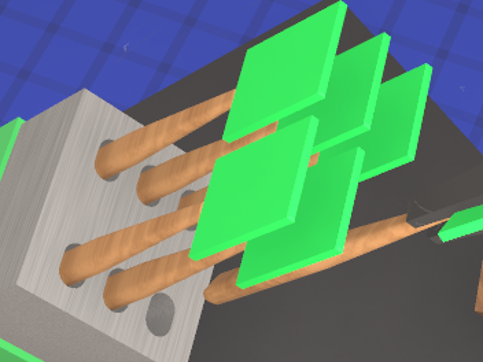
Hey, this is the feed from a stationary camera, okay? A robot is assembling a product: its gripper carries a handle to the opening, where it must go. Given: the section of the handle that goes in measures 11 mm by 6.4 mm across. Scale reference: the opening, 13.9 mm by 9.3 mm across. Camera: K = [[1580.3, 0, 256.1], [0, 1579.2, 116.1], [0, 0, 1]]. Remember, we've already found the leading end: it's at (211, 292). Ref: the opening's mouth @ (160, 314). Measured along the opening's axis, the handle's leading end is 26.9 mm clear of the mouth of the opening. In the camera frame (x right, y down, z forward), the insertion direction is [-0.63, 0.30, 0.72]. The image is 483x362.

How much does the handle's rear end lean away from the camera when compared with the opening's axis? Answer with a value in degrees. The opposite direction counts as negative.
2

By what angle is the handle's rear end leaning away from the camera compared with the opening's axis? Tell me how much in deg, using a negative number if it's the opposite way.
2

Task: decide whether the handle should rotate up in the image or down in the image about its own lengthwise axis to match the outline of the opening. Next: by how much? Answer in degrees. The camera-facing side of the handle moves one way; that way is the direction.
27 deg down

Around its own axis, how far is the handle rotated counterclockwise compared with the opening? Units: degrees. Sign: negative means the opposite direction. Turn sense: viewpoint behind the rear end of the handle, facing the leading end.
-27

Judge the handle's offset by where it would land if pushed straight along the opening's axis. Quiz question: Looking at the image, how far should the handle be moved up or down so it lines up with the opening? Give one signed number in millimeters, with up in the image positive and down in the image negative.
-1.1 mm

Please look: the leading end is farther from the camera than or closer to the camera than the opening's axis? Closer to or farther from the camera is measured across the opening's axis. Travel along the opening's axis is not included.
closer

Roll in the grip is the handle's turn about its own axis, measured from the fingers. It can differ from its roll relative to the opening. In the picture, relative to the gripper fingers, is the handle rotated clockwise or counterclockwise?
It's rotated clockwise.

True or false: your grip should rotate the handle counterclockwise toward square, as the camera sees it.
True
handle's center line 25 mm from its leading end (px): (269, 272)
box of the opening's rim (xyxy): [145, 292, 174, 336]
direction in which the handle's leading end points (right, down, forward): [-0.66, 0.30, 0.69]
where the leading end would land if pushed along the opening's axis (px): (155, 312)
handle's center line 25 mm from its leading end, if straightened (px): (266, 271)
